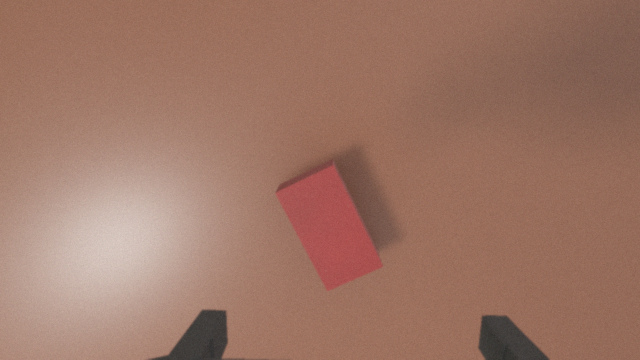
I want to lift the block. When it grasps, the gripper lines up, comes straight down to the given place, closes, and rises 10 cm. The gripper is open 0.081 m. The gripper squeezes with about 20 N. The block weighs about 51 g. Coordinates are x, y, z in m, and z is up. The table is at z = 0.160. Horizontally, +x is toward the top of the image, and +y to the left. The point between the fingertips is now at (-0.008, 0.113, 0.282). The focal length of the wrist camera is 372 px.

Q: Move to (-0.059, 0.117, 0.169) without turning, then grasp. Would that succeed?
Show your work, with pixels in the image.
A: Open fingertips: (270, 293) and (395, 295)
Their height above the table: 0.009 m
Way in: clear.
Between the pads: nothing. They close 0.004 m to the side of it.
Answer: No.

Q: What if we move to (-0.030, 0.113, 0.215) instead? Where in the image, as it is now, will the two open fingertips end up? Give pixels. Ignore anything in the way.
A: (263, 286) and (422, 289)

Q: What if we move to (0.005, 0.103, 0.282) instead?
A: (256, 290) and (514, 295)

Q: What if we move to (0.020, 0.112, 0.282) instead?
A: (225, 246) and (490, 250)

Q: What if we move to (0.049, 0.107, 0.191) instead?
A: (277, 127) and (431, 129)

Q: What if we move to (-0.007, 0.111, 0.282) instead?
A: (234, 325) and (486, 330)

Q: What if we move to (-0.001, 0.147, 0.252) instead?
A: (159, 266) and (363, 270)

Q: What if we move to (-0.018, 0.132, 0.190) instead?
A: (237, 245) and (379, 247)
